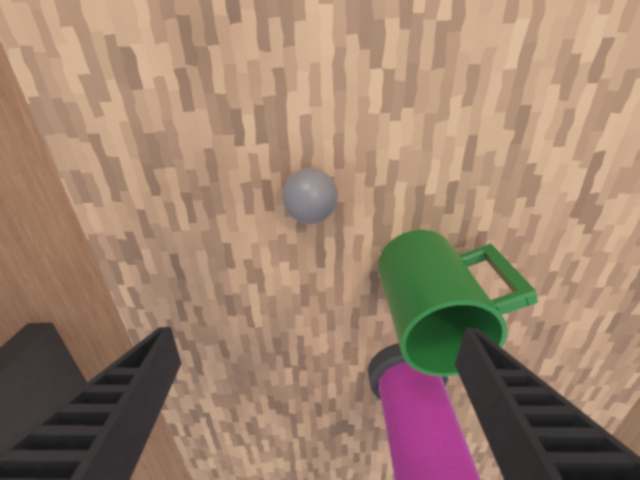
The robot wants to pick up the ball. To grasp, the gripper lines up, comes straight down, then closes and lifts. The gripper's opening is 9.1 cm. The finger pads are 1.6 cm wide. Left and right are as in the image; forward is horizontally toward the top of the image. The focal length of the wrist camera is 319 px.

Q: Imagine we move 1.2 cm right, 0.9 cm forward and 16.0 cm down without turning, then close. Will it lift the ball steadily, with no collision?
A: No

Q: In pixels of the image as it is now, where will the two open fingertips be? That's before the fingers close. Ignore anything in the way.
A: [274, 170] and [396, 171]

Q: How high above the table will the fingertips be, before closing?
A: 2.6 cm
